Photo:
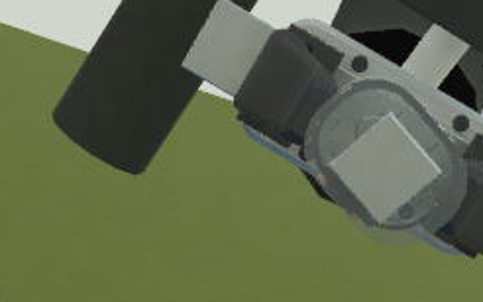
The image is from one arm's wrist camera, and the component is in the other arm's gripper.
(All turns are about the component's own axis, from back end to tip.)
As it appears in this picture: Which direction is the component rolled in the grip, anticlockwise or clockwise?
Clockwise
